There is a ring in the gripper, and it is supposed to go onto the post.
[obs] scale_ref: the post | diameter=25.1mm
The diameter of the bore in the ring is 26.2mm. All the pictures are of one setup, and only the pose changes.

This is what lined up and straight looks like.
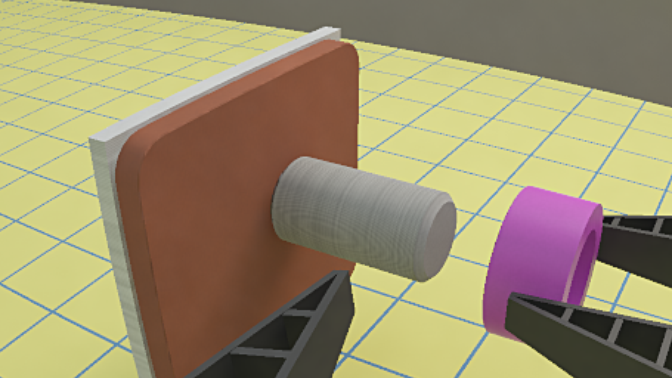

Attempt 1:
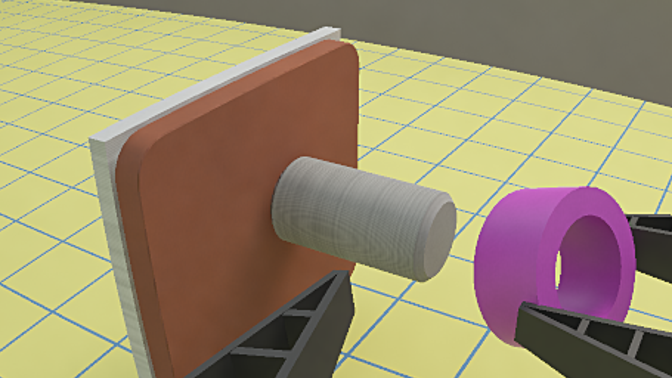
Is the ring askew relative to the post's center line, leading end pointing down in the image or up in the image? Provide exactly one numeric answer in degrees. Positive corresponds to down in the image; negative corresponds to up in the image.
10

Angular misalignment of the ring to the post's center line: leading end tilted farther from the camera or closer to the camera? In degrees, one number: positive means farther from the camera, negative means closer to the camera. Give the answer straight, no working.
29
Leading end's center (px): (528, 268)
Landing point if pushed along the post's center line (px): (431, 240)
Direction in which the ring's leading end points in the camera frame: [-0.73, -0.04, 0.69]

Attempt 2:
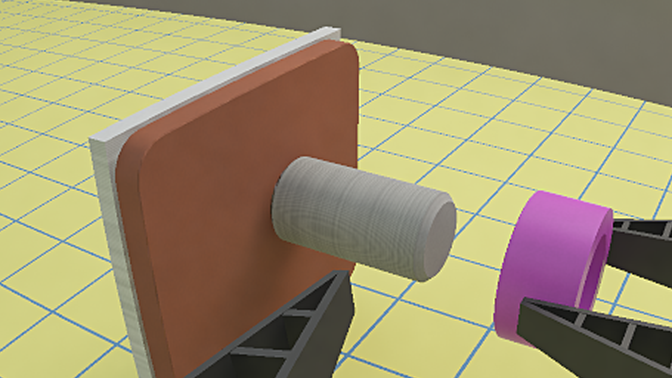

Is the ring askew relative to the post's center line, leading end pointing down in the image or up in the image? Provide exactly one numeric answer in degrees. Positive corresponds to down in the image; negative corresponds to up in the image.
0

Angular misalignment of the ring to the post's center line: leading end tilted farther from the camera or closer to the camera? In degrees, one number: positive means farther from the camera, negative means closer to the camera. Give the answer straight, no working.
0
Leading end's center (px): (521, 264)
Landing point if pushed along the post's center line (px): (440, 241)
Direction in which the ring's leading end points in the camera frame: [-0.93, -0.27, 0.26]

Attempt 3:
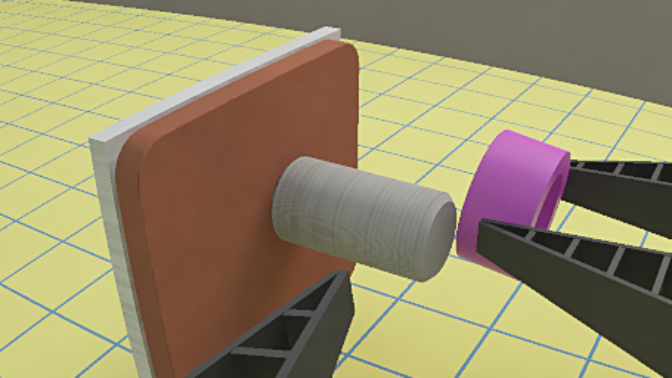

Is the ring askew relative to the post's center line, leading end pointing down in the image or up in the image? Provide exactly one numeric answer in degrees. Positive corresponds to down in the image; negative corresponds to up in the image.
-6

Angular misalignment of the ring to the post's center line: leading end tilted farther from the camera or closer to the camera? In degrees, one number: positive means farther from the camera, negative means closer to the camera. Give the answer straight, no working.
-4
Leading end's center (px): (484, 193)
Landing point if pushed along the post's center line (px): (475, 191)
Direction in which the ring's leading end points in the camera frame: [-0.91, -0.37, 0.18]
